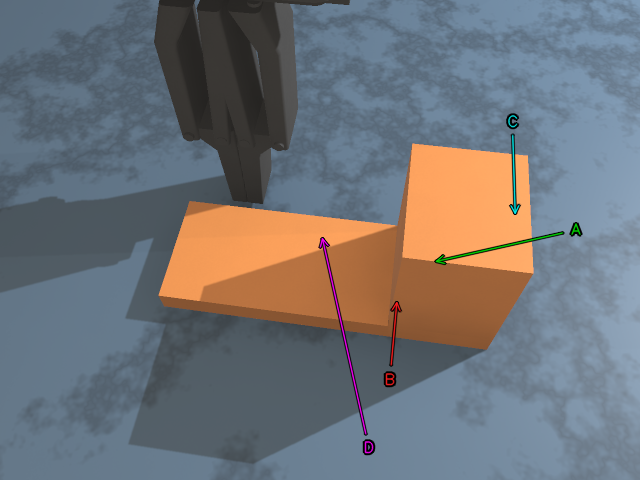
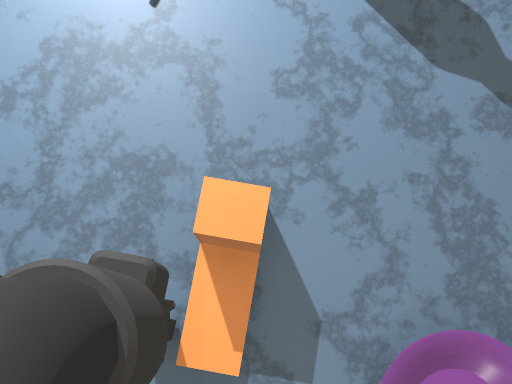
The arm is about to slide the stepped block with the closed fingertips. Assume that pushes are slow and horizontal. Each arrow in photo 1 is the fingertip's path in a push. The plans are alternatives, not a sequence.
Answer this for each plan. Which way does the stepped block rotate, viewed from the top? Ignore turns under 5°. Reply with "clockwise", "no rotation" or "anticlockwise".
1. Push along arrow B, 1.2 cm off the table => no rotation
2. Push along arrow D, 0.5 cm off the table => clockwise
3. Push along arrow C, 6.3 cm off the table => clockwise
